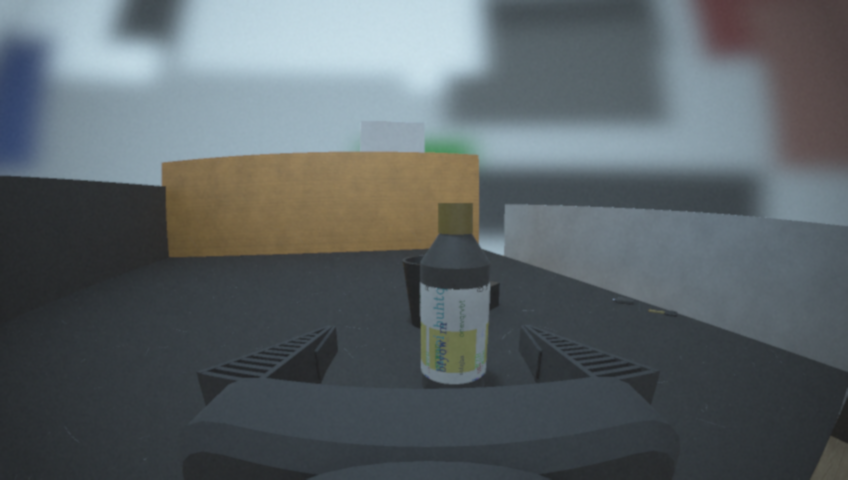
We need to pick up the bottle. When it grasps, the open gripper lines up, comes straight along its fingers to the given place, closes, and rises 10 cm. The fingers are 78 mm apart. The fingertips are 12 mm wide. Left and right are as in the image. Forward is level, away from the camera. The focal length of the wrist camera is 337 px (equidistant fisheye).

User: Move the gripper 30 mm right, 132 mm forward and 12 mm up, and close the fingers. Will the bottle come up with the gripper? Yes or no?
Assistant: Yes

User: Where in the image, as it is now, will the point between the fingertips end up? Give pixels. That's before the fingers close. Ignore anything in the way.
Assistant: (463, 259)

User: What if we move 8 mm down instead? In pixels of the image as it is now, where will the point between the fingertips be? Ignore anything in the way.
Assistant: (428, 357)

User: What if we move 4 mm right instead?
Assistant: (437, 340)
